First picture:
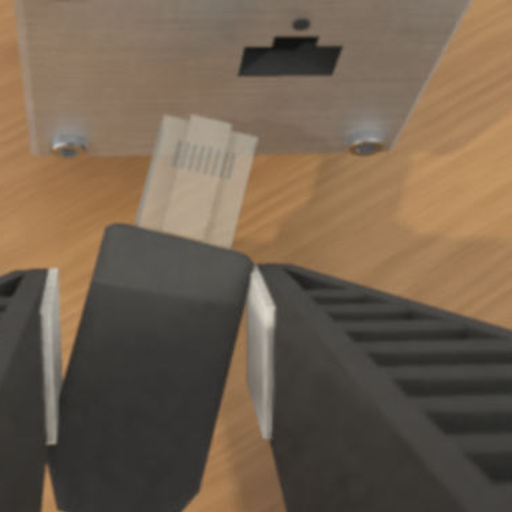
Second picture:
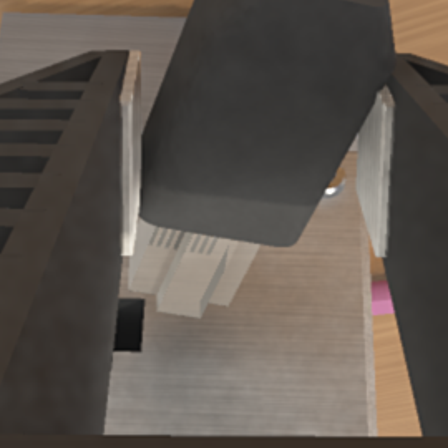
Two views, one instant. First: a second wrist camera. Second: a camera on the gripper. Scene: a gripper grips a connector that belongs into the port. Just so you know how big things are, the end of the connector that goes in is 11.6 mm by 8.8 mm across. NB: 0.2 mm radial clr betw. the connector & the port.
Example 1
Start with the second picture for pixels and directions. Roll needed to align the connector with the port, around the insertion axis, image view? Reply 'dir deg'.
cw 2
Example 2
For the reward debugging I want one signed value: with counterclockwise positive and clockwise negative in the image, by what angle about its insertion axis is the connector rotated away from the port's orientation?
2°
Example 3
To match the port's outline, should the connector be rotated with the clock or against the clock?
with
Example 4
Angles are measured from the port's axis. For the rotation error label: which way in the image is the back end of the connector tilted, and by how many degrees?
Right, 17°
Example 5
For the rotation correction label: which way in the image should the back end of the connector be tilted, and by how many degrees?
Left, 17°
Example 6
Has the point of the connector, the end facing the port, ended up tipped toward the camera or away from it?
Toward the camera
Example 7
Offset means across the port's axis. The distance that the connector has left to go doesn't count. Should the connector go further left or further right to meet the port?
left
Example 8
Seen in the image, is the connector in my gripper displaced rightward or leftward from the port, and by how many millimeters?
Rightward, 10.3 mm
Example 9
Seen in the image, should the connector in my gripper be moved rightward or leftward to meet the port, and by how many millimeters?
Leftward, 10.3 mm
